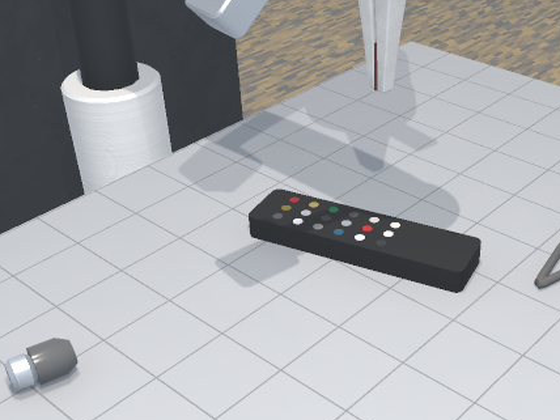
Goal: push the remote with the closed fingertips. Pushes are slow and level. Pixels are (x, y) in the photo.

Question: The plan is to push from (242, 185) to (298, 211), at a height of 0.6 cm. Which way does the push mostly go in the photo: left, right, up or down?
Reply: right

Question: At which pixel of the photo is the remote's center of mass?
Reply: (362, 237)

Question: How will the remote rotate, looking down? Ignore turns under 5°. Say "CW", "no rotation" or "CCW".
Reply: no rotation
